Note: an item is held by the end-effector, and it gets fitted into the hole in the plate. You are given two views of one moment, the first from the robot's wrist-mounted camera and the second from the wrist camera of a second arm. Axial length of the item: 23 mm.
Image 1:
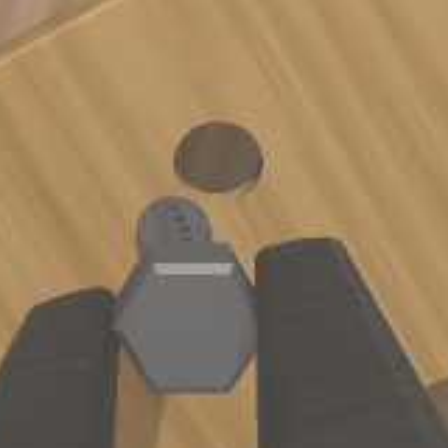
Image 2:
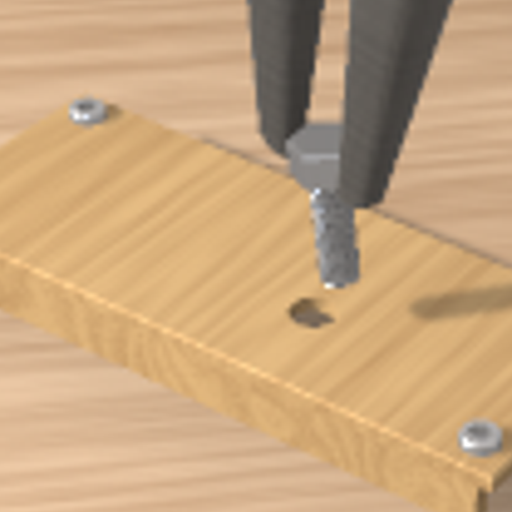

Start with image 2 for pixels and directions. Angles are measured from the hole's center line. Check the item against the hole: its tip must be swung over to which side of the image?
Left
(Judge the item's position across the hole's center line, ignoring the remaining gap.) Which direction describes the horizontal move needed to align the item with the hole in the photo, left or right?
Left
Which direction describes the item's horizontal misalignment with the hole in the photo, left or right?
Right
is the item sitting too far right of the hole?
yes
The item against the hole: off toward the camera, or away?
toward the camera
